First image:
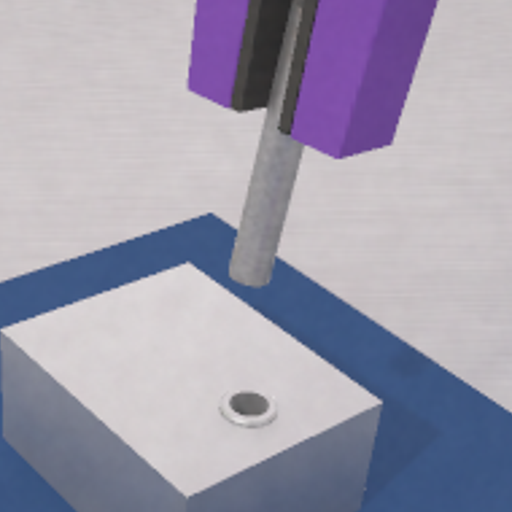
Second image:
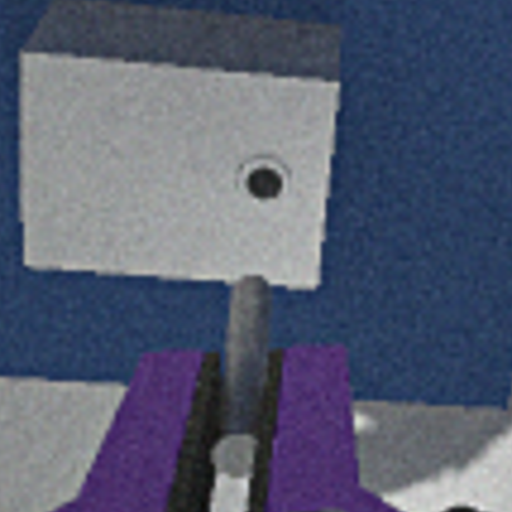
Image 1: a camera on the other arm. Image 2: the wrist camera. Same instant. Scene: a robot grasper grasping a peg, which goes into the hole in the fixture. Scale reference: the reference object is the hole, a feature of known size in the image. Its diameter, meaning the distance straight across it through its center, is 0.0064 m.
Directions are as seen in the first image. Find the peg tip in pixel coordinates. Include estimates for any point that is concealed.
(249, 275)
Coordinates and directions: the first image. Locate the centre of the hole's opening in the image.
(249, 404)
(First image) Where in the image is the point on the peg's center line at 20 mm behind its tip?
(280, 147)
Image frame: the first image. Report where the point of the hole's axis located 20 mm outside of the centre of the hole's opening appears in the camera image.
(262, 298)
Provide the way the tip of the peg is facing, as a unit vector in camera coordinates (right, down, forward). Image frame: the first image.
[-0.20, 0.81, 0.56]
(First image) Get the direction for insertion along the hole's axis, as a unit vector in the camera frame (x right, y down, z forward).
[-0.08, 0.79, 0.61]
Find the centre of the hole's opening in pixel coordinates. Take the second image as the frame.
(264, 183)
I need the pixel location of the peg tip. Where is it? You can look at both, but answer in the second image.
(252, 292)
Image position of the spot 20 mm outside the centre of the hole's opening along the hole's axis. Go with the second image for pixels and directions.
(254, 251)
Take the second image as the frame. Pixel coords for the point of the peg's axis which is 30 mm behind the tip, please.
(242, 409)
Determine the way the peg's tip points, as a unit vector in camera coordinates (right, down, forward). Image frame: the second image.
[-0.12, -0.31, 0.94]
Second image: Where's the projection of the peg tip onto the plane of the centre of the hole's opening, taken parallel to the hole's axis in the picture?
(265, 202)
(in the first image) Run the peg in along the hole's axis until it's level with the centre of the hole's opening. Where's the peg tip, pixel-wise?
(233, 413)
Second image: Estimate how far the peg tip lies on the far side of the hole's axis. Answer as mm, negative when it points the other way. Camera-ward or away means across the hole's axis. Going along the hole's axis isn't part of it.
4
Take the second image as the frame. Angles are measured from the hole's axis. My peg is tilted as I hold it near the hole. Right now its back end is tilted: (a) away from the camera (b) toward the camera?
b
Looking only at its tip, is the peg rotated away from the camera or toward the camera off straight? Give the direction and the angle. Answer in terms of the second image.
Away from the camera, 7°
